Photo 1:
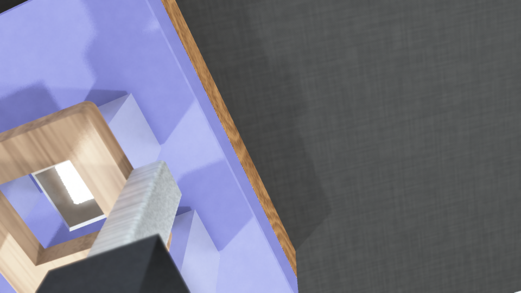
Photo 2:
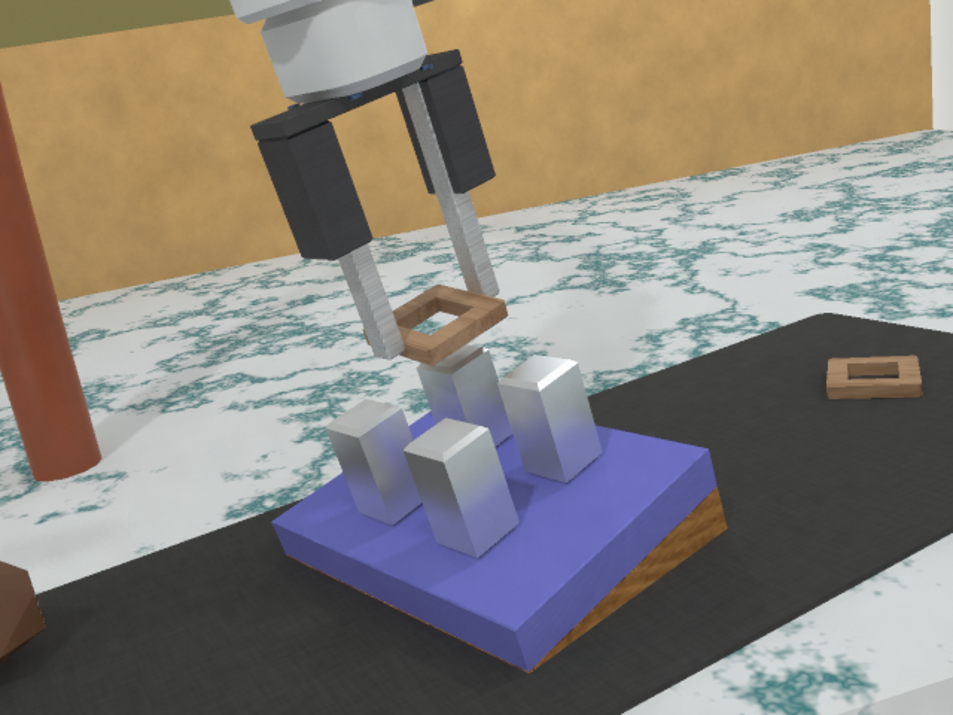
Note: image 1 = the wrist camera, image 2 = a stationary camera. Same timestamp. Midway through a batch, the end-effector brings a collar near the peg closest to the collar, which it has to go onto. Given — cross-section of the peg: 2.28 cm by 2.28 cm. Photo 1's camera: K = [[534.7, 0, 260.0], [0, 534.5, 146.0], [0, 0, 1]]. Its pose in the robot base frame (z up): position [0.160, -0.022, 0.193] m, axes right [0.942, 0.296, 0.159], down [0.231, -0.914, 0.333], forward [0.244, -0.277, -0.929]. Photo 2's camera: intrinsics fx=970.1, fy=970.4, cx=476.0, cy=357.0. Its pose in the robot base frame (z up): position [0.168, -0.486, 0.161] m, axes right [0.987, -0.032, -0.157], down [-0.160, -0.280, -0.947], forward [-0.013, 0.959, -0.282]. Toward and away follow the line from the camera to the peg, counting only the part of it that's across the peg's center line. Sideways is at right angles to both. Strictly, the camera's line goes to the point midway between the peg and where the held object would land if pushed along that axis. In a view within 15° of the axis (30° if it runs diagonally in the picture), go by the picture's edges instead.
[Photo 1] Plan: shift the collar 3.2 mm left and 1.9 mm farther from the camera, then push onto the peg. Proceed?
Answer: Not yet. That move goes the wrong way. Tilt the collar's back end 4.0° left and 3.8° closer to the camera, pivoting on its leading end. Shift the collar 3.2 mm right and 1.9 mm farther from the camera. Then guide it straight on.
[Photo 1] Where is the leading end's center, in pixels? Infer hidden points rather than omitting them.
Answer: (60, 199)
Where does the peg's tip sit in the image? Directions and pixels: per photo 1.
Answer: (81, 190)
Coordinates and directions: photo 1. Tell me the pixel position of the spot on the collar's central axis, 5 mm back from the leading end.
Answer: (53, 211)
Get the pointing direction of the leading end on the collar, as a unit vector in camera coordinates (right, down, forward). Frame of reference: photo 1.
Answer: [-0.01, -0.49, 0.87]
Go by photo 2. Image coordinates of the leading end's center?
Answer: (437, 330)
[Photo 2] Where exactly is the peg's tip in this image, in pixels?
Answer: (451, 354)
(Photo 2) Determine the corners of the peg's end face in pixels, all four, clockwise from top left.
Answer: (421, 362), (452, 342), (481, 346), (449, 367)
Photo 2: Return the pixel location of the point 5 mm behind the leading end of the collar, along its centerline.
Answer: (434, 319)
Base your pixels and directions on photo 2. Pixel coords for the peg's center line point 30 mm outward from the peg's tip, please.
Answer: (429, 290)
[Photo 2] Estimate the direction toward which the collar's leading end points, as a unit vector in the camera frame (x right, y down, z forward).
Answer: [0.23, 0.85, 0.47]
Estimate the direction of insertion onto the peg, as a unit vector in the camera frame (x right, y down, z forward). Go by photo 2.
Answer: [0.28, 0.88, 0.39]
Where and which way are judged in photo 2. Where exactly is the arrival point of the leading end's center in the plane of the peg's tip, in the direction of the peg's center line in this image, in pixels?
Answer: (445, 353)
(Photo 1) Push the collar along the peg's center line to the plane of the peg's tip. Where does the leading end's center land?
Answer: (74, 179)
